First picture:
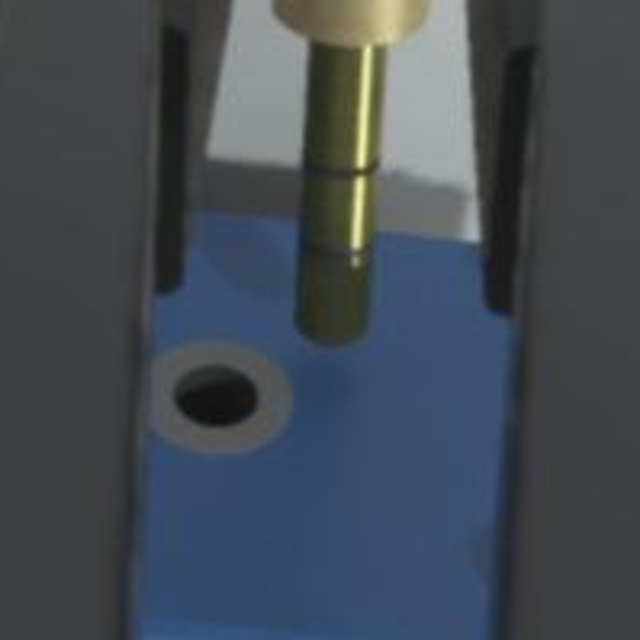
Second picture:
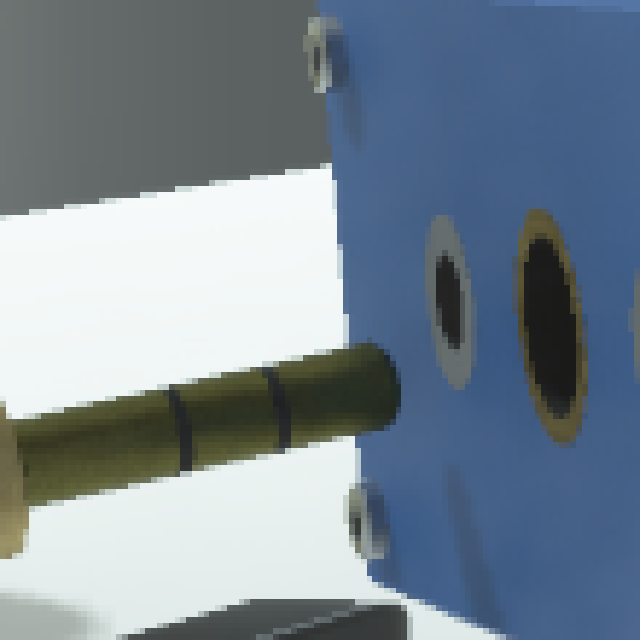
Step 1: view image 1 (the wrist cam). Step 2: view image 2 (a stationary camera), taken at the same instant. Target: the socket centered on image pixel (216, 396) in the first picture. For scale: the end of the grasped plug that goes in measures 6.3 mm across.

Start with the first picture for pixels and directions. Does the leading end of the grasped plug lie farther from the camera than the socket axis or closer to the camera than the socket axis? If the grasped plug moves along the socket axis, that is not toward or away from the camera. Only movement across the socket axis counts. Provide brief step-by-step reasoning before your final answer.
The first picture: leading end at (330, 330), socket at (216, 396)
The second picture: leading end at (390, 382), socket at (450, 301)
Let g be the gap along the axis, d the offset away from the first picture's camera, and s the offset to the right in the first picture
s ≈ 8.6 mm
In the first picture it looks 6.0 mm out along the axis: 0.72 g + 0.69 d - 0.02 s = 6.0
In the second picture it looks 5.2 mm across the axis (down is positive): 0.99 d - 0.11 s = 5.2
Solving: g = 2.6 mm, d = 6.2 mm
Final answer: Farther

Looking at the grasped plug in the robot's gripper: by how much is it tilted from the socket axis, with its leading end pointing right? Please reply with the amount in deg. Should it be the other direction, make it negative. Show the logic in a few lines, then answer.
Leading end at (330, 330)
20 mm back along its center line: (343, 119)
If it were straight, that would be at (357, 133)
The difference has a component of 15.7 px left
At about 12.67 px/mm, that's 15.7 / 12.67 = 1.2 mm
Its tail end leans asin(1.2 / 20) = 3° that way, so its leading end points right
Final answer: 3

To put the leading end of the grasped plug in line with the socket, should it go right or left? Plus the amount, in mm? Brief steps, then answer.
Leading end at (330, 330), socket at (216, 396)
Gap along the axis ≈ 2.6 mm
Pushed straight in, it lands at (327, 354)
Its miss has a component of 105.6 px right
Scale that way ≈ 12.21 px/mm
Offset = 105.6 / 12.21 = 8.6 mm
Final answer: 8.6 mm left

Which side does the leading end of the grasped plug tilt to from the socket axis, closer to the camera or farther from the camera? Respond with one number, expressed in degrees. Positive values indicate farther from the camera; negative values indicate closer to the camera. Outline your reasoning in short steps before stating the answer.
Leading end at (330, 330)
20 mm back along its center line: (343, 119)
If it were straight, that would be at (357, 133)
The difference has a component of 12.9 px farther from the camera
At about 7.63 px/mm, that's 12.9 / 7.63 = 1.7 mm
Its tail end leans asin(1.7 / 20) = 5° that way, so its leading end points closer to the camera
Final answer: -5

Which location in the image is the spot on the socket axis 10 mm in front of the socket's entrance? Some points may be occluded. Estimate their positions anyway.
(226, 299)

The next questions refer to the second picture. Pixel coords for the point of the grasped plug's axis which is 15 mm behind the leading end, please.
(198, 425)

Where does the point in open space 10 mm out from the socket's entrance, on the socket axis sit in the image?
(317, 317)

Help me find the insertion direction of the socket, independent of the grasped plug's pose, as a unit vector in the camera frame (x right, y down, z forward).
[0.96, -0.05, 0.27]

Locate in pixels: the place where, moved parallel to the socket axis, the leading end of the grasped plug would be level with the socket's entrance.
(425, 378)
